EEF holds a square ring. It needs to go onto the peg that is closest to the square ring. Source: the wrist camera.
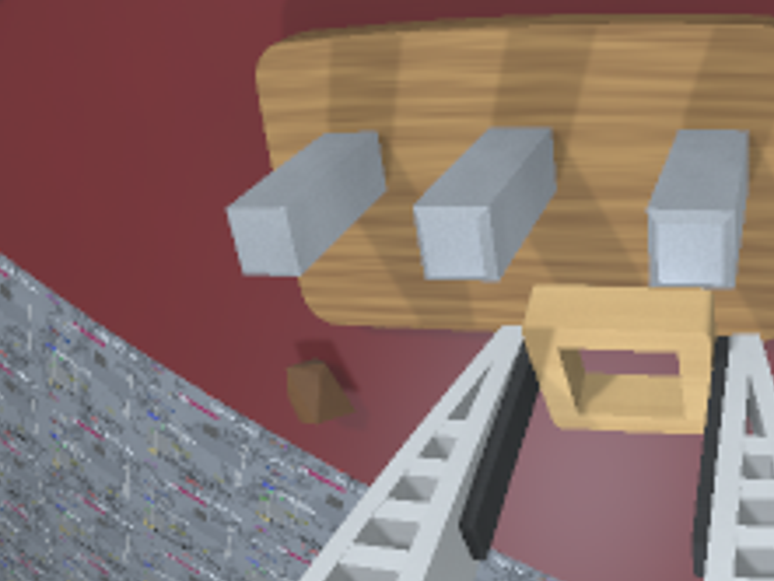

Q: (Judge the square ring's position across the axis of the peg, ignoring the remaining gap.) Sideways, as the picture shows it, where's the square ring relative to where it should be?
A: Too far left
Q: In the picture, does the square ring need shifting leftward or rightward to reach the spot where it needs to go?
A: It needs shifting rightward.
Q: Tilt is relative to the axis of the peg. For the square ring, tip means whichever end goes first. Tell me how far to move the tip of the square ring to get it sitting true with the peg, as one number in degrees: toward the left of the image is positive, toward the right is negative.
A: -6°
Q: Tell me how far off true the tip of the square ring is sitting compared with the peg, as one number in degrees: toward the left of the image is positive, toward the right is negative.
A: 6°
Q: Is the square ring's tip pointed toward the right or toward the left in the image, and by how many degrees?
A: Toward the left, 6°
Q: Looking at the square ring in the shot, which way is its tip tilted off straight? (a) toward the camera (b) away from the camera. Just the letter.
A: a
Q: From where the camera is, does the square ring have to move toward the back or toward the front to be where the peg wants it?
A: front
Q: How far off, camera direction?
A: 2 mm too far from the camera.
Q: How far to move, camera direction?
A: 2 mm toward the camera.
